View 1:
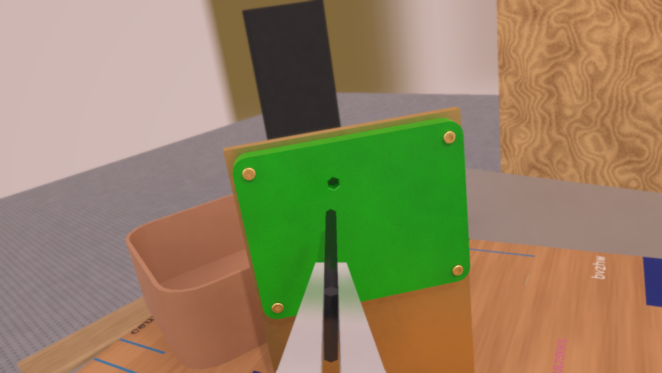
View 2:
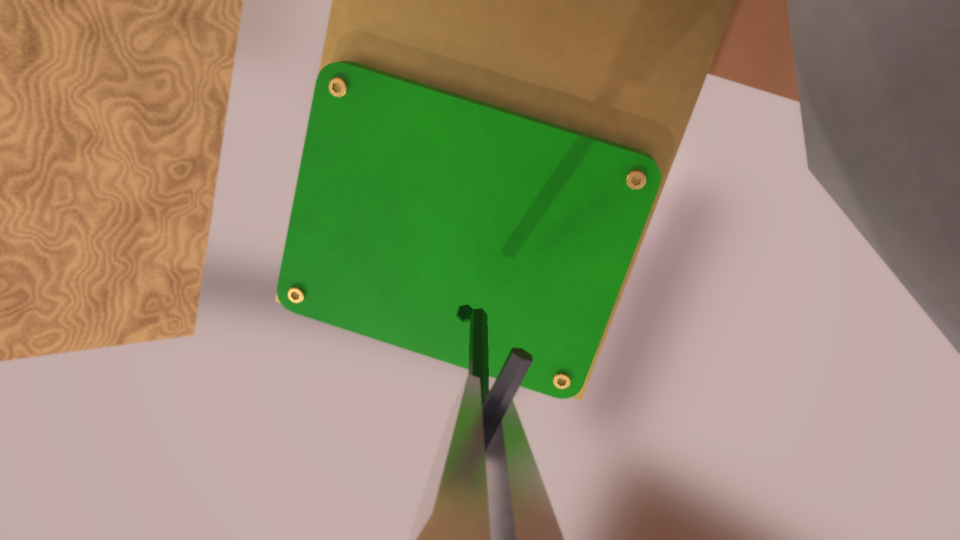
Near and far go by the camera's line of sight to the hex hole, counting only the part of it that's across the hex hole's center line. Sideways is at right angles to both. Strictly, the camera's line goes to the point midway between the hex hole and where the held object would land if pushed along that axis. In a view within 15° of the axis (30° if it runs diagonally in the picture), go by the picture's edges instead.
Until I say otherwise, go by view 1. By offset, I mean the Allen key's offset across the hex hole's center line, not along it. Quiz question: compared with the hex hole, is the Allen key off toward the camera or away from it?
Away from it
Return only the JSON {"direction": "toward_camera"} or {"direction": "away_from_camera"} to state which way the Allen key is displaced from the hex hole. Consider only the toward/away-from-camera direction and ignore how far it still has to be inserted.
{"direction": "away_from_camera"}
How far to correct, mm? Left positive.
-4.8 mm
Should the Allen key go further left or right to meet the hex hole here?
right
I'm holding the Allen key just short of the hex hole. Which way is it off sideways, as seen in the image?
Left.
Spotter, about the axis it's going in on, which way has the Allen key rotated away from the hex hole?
Clockwise
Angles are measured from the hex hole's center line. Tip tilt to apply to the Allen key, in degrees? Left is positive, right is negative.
+8.3°
